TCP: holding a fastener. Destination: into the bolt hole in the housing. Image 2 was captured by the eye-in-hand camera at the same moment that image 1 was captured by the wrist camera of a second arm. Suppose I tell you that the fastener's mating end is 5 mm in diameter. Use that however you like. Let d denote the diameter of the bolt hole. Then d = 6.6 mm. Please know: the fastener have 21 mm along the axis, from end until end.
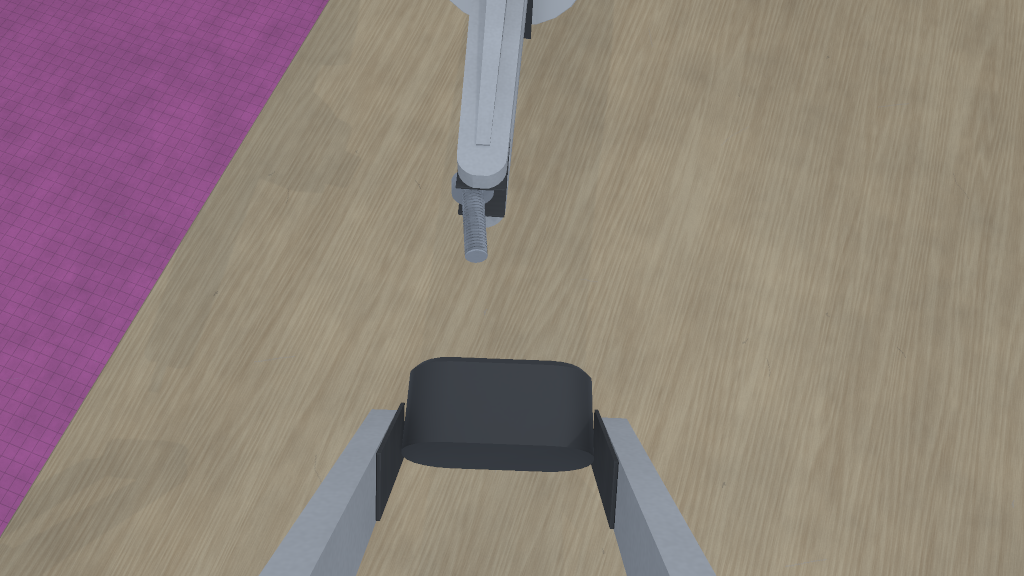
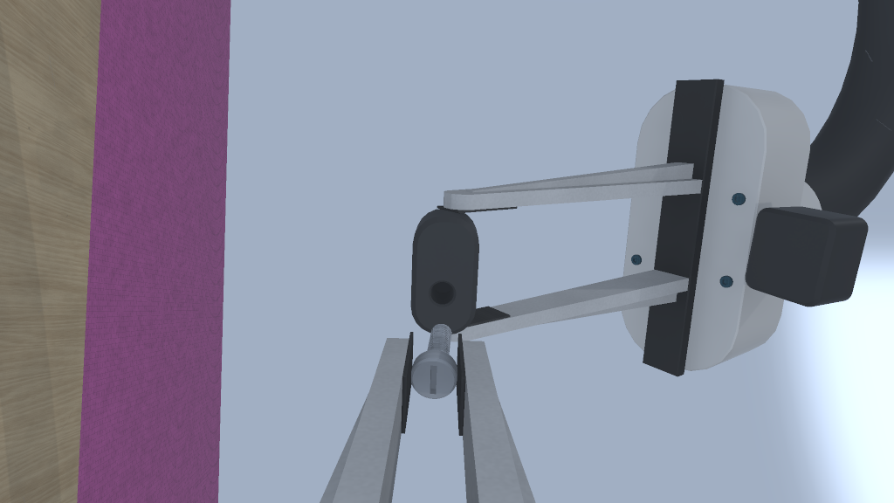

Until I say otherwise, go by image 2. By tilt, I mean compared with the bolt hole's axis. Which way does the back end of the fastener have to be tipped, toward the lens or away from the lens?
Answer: Toward the lens

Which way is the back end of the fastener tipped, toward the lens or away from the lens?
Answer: Away from the lens

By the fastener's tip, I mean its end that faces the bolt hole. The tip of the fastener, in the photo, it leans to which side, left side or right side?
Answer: right

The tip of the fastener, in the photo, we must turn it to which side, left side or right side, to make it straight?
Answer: left

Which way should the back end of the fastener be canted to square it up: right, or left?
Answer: It should be canted right.

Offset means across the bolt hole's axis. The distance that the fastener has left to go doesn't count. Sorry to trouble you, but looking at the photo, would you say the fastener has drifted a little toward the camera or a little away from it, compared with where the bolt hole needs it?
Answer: away

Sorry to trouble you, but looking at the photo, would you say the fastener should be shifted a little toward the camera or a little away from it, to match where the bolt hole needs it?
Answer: toward

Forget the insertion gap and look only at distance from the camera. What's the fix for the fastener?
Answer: Move it toward the camera.
